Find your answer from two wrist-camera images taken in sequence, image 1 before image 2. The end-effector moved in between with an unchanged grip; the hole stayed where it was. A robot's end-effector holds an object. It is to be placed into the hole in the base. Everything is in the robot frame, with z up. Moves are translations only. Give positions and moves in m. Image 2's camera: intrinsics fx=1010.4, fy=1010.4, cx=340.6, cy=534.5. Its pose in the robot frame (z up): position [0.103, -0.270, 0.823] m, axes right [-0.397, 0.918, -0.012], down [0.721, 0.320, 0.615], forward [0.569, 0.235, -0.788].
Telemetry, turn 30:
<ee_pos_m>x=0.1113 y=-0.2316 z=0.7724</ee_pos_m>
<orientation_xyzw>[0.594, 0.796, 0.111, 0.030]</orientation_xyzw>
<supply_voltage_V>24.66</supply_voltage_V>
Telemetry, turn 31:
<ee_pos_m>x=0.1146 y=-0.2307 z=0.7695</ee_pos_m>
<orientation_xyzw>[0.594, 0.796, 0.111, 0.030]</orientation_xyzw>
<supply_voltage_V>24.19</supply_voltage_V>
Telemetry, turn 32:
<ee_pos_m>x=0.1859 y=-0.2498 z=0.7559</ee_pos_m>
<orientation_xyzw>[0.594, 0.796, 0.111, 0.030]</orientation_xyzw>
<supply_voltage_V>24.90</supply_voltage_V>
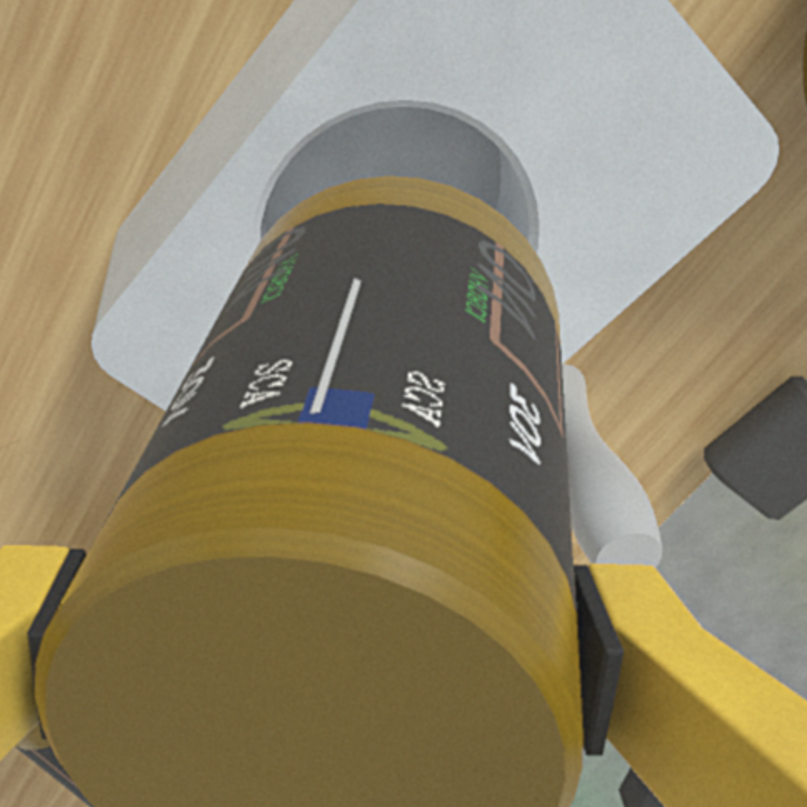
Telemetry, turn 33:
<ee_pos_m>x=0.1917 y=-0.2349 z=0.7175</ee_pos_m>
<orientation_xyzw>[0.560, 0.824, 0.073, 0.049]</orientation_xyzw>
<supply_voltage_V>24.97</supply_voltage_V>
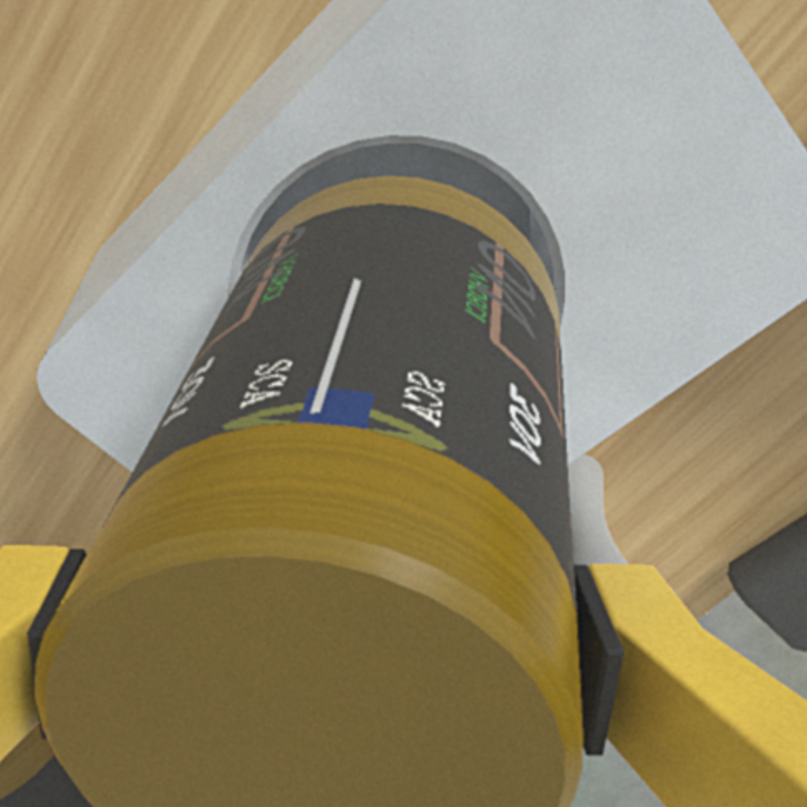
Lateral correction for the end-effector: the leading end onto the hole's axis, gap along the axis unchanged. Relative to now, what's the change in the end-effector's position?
x=-0.0005 y=0.0003 z=0.0000
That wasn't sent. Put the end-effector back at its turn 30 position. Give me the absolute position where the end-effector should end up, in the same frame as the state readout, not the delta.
x=0.1113 y=-0.2316 z=0.7724
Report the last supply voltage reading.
24.97 V
